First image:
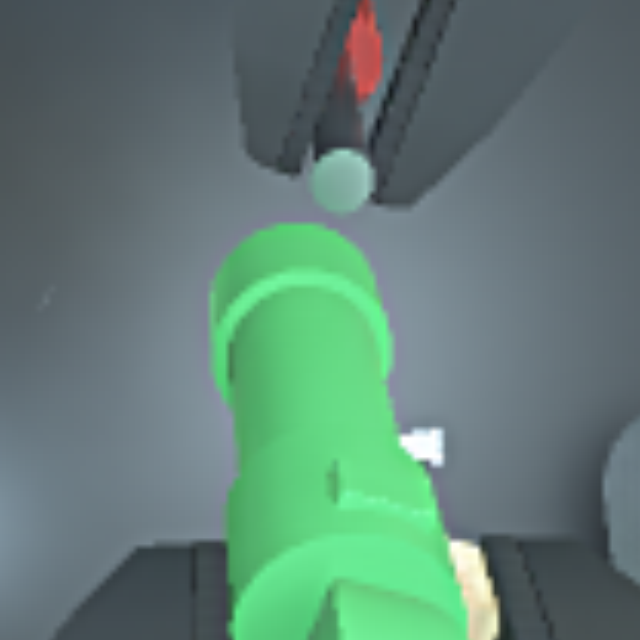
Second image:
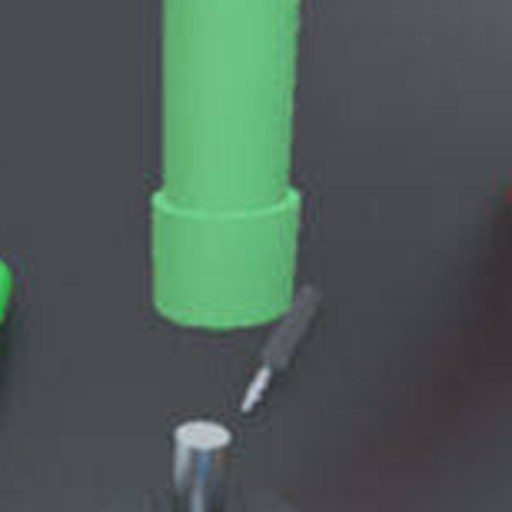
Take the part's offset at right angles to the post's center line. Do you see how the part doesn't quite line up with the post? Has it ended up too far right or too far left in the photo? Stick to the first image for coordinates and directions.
It's ended up too far left.
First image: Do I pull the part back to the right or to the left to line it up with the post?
right
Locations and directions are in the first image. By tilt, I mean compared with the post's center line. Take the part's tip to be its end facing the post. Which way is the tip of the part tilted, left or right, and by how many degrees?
Left, 3 degrees
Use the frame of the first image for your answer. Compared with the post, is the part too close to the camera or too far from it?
Too far
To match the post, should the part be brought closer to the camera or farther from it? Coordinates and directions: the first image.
Closer
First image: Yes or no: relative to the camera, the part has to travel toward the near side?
Yes
